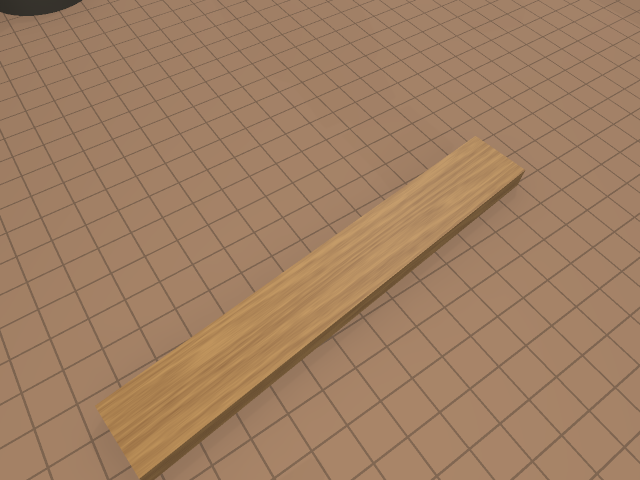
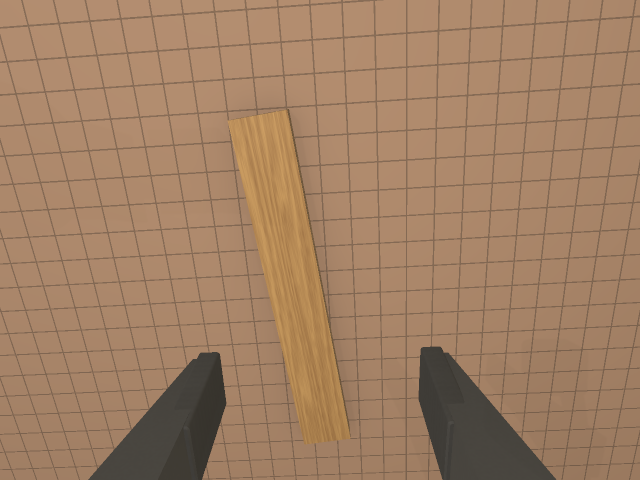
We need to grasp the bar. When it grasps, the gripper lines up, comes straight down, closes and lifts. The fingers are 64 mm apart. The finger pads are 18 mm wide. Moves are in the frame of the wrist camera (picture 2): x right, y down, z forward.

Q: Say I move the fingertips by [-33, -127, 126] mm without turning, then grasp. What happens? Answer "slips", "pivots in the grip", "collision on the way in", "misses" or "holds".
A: holds
